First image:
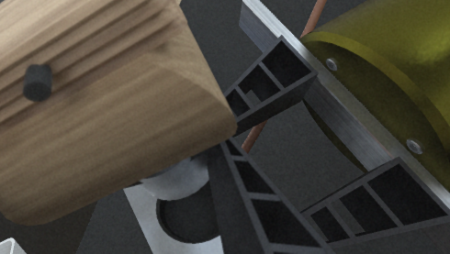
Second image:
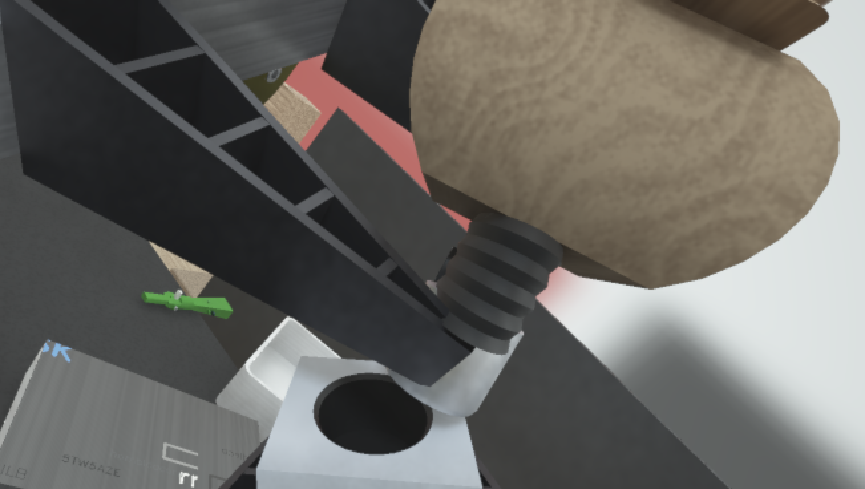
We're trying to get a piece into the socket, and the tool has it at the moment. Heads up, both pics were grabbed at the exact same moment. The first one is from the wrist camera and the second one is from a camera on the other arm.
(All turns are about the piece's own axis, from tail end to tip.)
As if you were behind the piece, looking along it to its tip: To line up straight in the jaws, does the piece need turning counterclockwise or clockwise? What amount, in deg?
Clockwise, 12 degrees

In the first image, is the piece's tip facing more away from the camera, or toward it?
Away
